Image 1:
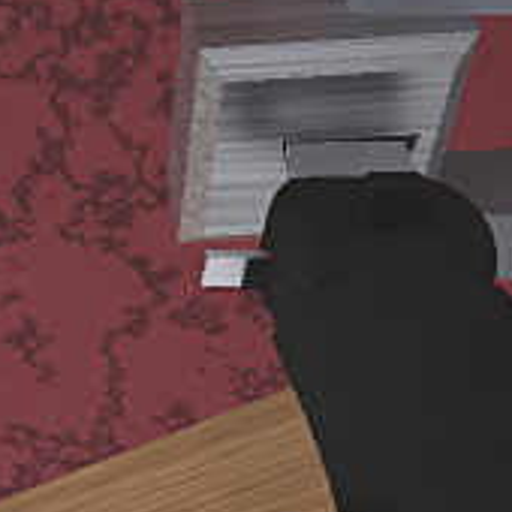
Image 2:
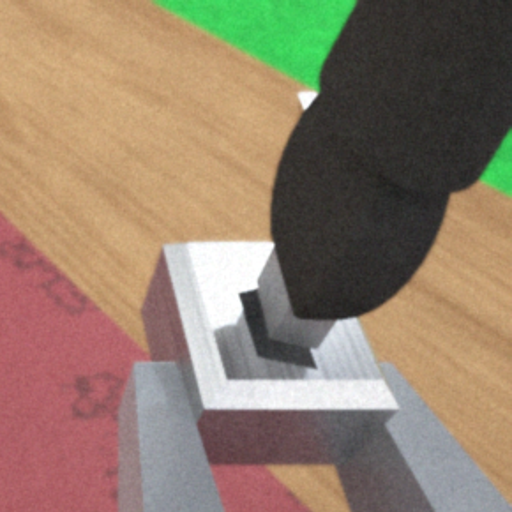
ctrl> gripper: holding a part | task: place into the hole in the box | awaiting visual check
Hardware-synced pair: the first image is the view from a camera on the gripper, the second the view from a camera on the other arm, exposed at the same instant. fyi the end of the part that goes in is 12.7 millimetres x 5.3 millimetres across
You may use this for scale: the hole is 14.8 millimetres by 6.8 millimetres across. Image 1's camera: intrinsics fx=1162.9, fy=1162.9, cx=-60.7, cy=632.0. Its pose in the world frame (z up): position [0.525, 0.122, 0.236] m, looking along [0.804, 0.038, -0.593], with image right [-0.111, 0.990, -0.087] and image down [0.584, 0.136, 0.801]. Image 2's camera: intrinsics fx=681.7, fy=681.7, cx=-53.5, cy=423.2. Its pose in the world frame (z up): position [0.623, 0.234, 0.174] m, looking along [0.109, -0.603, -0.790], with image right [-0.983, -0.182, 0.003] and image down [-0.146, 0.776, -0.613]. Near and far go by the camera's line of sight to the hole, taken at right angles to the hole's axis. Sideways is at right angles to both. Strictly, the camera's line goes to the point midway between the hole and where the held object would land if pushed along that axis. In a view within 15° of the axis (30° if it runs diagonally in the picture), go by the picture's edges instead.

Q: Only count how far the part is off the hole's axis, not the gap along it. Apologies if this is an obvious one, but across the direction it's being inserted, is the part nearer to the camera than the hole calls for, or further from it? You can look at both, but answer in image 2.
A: further

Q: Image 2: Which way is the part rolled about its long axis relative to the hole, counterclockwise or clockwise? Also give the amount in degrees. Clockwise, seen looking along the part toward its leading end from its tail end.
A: 3 deg clockwise

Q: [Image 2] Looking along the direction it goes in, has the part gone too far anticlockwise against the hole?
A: No

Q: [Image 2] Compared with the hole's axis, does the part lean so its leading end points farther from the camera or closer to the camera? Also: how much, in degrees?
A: 2 deg farther
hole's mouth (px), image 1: (345, 166)
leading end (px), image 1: (337, 162)
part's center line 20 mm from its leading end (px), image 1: (378, 279)
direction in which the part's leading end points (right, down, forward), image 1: [-0.01, -0.82, 0.58]
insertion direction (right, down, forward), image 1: [0.01, -0.80, 0.60]
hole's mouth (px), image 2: (273, 323)
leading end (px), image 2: (283, 311)
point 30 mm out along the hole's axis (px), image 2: (407, 97)
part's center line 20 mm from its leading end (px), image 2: (360, 177)
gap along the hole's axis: 1 mm
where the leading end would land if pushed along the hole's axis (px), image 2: (280, 316)
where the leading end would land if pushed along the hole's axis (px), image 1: (336, 158)

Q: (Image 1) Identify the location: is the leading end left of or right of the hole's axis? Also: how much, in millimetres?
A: 1 mm left
